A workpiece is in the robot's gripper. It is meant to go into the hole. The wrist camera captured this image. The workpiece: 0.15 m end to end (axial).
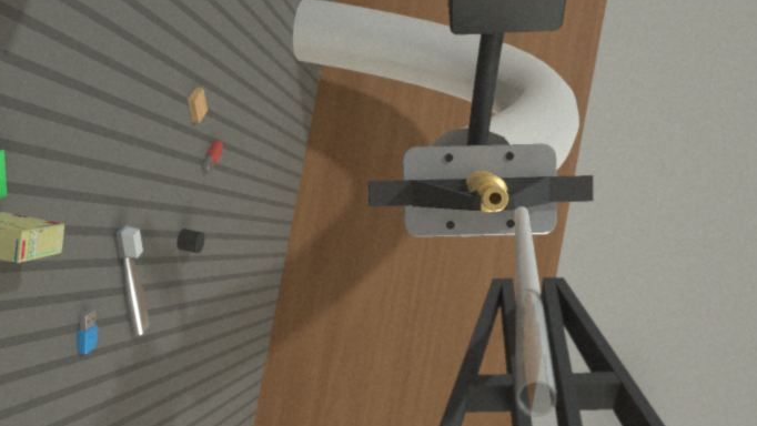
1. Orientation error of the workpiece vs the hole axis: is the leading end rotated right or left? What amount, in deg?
Right, 7°

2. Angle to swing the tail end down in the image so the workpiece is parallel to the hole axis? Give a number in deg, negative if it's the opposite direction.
-3

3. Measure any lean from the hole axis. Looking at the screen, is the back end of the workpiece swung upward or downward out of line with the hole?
downward

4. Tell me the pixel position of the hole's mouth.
(495, 198)

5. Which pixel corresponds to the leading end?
(521, 213)

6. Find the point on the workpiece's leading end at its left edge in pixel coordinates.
(514, 213)

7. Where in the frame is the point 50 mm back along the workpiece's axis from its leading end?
(523, 240)

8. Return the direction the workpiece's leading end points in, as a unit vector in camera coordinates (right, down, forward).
[0.13, -0.16, 0.98]

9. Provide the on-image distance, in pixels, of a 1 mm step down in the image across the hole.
2.4

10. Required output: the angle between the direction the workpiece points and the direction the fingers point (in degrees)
38°

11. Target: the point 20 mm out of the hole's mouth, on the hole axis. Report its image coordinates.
(499, 202)

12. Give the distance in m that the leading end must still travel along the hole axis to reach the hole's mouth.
Hard to tell from nearly end-on: about 0.0430 to 0.0740 m. A look from the side would help.

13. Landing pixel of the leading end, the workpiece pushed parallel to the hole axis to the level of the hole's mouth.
(500, 198)

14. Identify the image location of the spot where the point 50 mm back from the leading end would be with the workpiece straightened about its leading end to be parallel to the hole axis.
(546, 231)

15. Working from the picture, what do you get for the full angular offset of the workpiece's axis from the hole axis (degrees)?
7°
